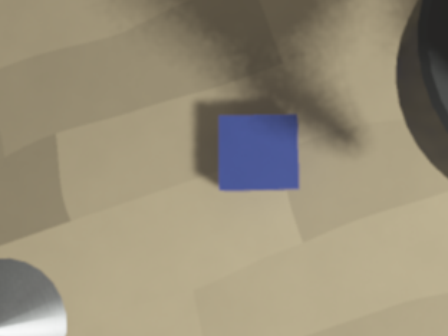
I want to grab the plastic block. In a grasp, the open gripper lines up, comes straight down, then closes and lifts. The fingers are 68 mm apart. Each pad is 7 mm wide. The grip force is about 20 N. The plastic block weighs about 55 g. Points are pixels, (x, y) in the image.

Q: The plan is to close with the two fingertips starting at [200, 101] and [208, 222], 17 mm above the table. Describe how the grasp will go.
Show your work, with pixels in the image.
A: Way in: clear.
Between the pads: nothing. They close 6 mm to the side of it.
Answer: The fingers miss it, and close on air.
